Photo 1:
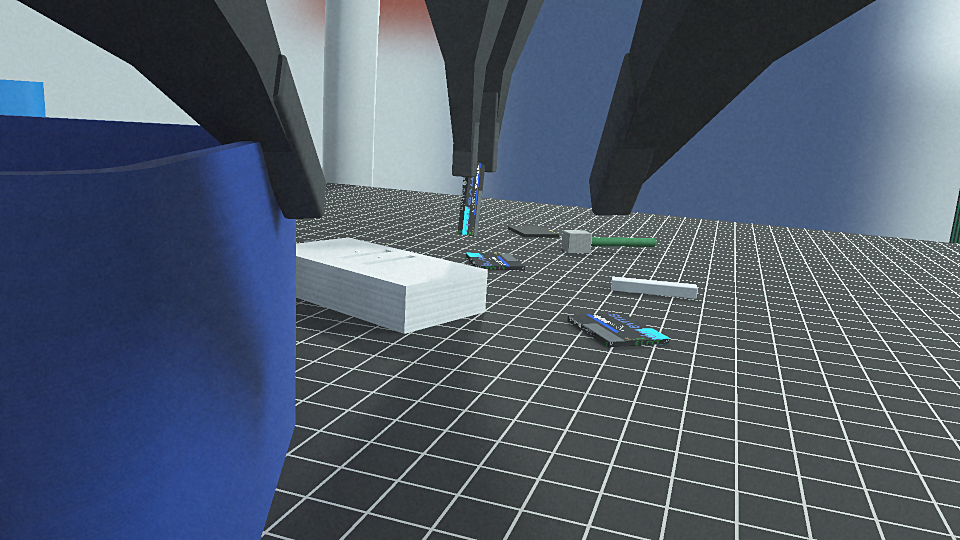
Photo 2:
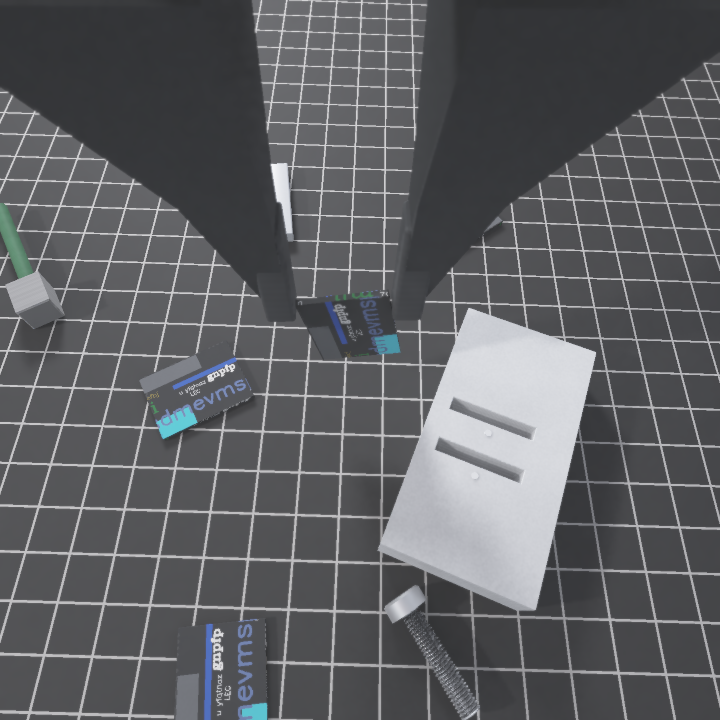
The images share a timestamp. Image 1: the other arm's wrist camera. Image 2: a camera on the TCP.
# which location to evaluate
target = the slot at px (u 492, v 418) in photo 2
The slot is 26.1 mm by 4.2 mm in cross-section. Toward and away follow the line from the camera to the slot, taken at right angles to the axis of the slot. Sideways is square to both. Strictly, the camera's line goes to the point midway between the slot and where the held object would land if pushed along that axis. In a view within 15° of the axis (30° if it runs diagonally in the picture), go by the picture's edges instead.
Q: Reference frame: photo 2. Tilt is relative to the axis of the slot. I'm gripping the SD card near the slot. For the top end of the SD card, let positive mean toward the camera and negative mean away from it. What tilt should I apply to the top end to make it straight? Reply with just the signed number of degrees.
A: -4
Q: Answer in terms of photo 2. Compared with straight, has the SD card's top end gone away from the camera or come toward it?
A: Toward
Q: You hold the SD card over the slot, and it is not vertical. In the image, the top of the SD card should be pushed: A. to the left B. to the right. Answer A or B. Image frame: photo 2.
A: B
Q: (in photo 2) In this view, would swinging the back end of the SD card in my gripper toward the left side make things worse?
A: Yes
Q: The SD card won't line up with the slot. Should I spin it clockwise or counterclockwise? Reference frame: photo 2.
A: Spin it 24° clockwise.
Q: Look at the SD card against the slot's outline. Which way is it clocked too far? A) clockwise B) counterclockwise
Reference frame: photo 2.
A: B
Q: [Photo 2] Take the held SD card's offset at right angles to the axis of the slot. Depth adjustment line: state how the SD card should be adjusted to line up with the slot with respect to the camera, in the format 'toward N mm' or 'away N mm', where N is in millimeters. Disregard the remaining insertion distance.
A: toward 4 mm
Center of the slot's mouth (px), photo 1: (389, 259)
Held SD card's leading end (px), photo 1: (467, 235)
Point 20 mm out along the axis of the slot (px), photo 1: (390, 208)
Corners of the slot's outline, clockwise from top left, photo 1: (360, 262), (409, 255), (416, 256), (367, 264)
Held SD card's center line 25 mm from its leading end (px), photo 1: (474, 177)
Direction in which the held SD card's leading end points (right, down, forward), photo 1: [-0.11, 0.99, 0.04]
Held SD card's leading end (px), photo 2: (361, 353)
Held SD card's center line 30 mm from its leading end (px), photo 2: (342, 301)
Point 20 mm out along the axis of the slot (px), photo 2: (511, 393)
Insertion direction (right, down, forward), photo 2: [-0.02, 0.44, 0.90]
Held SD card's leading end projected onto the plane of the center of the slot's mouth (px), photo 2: (360, 361)
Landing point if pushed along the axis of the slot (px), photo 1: (467, 248)
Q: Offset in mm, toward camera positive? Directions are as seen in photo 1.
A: -31 mm
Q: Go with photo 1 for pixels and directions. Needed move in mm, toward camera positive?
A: 31 mm
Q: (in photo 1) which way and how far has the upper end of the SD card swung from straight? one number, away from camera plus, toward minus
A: +10°
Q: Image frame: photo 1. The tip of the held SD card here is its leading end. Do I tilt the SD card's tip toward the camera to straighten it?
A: No.
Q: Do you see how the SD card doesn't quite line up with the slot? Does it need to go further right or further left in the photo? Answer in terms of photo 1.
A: It needs to go further left.
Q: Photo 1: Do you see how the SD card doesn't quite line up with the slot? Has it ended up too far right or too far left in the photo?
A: It's ended up too far right.
